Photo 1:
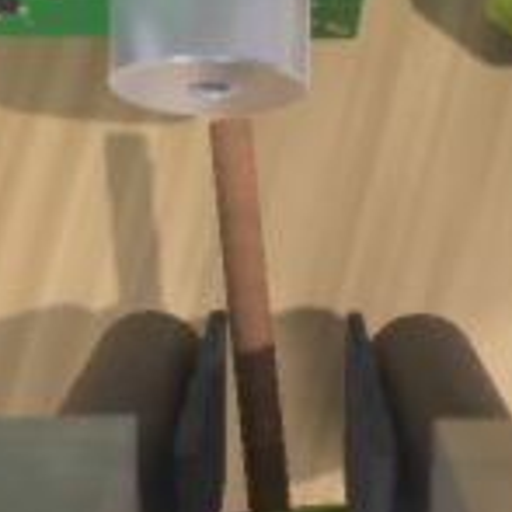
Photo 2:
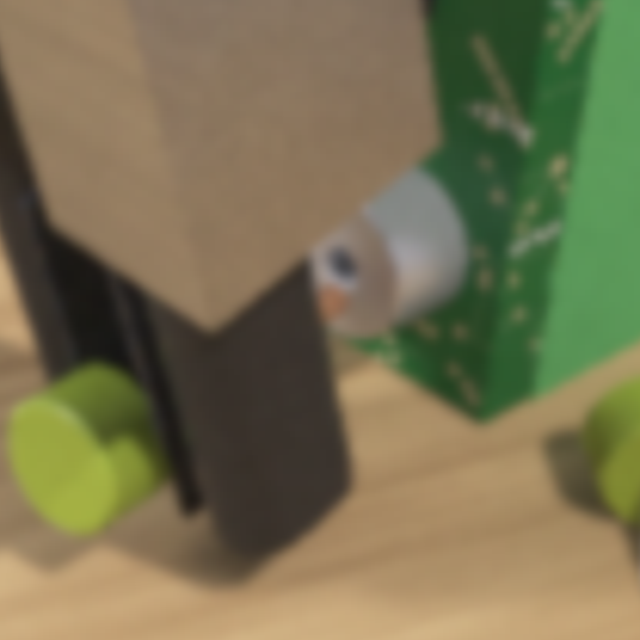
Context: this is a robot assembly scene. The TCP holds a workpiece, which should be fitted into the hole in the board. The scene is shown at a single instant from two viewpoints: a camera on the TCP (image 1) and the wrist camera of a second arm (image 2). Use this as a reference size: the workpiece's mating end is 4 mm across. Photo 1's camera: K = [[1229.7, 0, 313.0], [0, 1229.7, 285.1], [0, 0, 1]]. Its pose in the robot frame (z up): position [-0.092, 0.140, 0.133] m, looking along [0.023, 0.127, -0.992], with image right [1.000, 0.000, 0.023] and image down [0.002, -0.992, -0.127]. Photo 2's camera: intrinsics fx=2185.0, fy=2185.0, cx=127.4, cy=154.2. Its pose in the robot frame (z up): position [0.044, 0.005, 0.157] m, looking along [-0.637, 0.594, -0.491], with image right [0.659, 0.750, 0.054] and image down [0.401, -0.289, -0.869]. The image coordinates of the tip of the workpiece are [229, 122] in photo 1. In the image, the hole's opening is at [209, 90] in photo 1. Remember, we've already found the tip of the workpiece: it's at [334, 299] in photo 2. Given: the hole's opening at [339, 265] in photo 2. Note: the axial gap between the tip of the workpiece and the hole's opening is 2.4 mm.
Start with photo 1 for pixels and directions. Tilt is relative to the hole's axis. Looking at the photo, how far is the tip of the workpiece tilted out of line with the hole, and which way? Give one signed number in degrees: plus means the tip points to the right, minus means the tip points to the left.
-6°

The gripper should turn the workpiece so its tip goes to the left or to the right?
So the tip goes to the right.
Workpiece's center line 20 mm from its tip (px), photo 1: [250, 327]
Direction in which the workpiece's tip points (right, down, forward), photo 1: [-0.11, -0.99, 0.12]
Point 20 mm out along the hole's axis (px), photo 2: [217, 322]
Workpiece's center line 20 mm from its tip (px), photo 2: [225, 366]
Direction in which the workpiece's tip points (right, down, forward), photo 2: [0.67, -0.33, 0.66]
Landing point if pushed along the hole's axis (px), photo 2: [348, 292]
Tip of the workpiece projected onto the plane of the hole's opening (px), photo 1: [229, 99]

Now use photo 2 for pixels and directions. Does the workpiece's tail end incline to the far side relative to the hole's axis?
No
